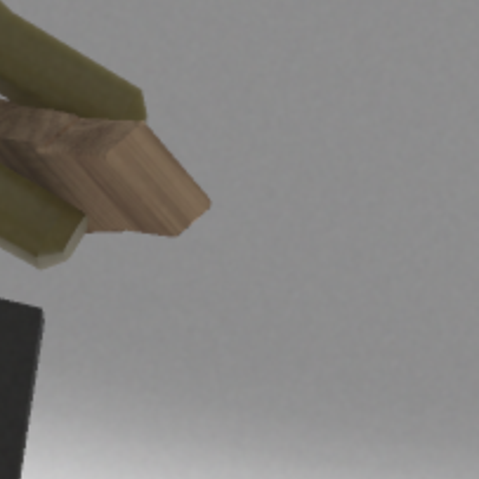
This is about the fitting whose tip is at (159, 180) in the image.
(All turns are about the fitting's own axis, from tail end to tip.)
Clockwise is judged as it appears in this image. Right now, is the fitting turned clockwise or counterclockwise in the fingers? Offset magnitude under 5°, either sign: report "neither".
Clockwise
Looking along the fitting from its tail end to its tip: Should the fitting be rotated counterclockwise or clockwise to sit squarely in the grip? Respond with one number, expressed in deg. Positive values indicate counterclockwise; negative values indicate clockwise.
-15.9
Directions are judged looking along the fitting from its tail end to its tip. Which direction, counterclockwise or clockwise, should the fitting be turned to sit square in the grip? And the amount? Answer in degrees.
15.9° clockwise
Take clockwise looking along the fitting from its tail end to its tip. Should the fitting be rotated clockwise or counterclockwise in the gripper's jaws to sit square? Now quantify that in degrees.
15.9° clockwise
